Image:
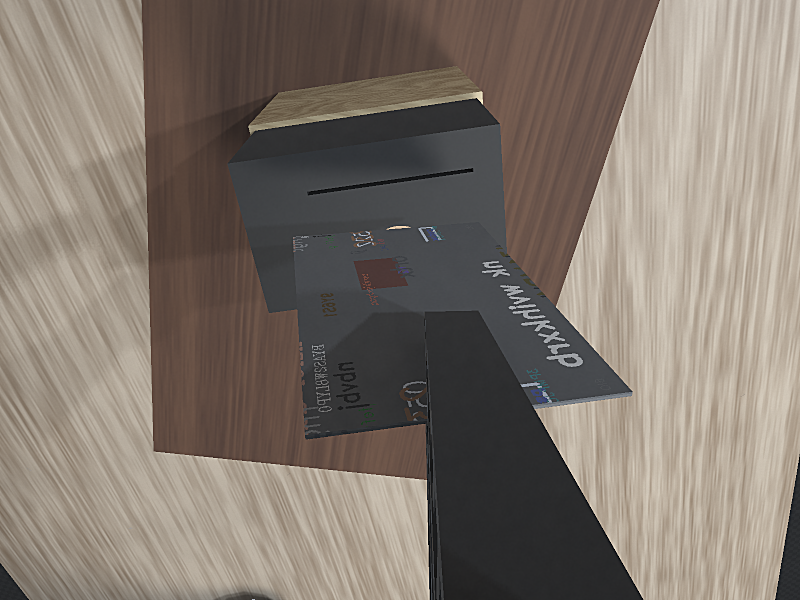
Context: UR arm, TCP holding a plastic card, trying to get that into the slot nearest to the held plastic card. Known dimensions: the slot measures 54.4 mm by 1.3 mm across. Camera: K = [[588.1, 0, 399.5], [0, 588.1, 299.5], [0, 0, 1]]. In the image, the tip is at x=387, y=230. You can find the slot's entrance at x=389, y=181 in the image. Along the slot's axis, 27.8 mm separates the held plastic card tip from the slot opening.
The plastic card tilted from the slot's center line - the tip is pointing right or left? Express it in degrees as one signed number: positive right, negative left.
-9
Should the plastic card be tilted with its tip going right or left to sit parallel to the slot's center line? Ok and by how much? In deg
right, 9 degrees
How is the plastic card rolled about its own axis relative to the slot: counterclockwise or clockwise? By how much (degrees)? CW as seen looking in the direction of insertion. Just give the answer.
clockwise, 7 degrees
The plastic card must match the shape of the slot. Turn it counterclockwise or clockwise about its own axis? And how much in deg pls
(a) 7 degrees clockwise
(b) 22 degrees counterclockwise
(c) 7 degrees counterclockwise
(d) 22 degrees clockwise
c
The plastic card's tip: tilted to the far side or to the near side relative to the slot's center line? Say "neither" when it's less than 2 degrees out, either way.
neither
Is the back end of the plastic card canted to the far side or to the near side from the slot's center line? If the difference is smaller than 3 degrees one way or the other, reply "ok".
ok
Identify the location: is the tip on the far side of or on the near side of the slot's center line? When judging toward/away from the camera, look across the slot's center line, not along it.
far side
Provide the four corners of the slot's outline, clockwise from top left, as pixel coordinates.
x=310, y=191, x=469, y=168, x=470, y=172, x=310, y=195
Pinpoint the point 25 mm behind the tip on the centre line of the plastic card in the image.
x=404, y=264
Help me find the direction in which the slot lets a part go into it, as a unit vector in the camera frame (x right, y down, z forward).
[-0.03, -0.47, 0.88]
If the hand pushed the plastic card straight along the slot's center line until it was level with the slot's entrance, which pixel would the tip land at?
x=386, y=199
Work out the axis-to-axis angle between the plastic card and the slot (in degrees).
9 degrees
